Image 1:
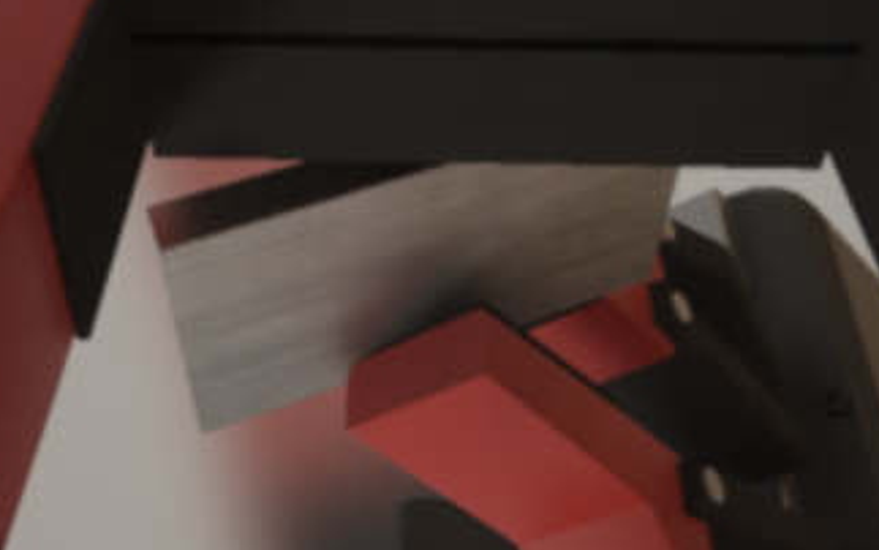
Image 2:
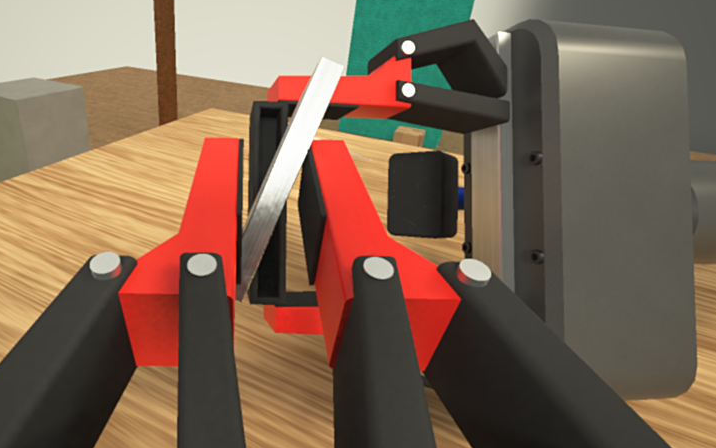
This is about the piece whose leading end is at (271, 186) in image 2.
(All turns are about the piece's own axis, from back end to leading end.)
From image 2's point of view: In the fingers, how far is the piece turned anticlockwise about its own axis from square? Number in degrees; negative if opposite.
-23
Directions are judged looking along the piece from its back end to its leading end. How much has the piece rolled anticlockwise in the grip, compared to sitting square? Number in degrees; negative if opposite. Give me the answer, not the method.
-23
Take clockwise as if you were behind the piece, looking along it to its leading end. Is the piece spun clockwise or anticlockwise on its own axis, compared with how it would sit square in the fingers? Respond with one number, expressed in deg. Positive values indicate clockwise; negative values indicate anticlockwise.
23
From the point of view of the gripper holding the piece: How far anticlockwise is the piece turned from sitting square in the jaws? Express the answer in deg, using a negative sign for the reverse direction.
-23
